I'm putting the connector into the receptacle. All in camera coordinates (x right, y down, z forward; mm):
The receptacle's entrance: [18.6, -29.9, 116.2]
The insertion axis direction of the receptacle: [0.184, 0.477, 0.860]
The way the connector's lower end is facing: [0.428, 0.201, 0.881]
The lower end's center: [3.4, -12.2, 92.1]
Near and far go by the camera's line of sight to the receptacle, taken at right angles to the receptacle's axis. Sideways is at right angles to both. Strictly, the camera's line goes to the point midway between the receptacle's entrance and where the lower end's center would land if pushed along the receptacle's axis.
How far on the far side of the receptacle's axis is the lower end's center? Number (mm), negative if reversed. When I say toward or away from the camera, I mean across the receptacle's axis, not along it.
-26.4
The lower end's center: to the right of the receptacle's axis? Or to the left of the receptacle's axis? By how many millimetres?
14.2 mm left
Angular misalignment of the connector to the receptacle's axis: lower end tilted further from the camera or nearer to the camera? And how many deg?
14° further
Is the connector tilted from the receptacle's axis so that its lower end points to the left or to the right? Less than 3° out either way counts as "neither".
Right
